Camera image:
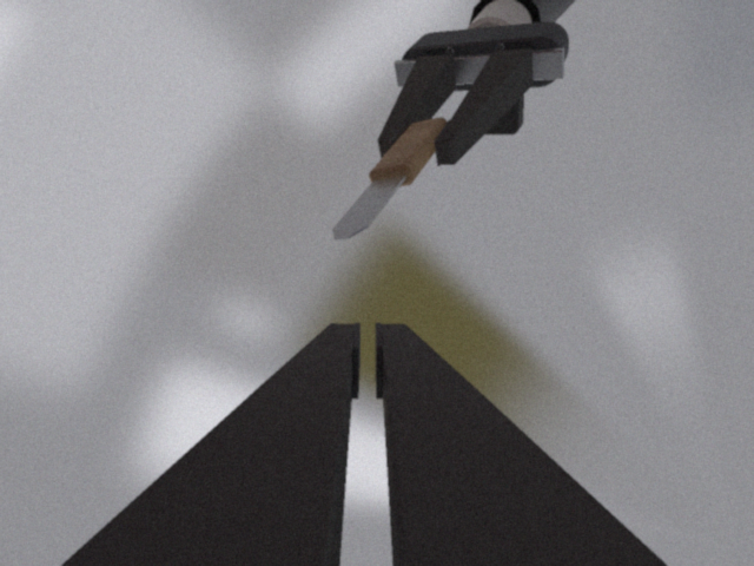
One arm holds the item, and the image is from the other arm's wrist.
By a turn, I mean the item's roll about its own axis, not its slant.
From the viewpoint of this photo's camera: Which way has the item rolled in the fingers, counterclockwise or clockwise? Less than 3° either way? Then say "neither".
Counterclockwise

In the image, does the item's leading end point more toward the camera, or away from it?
Toward
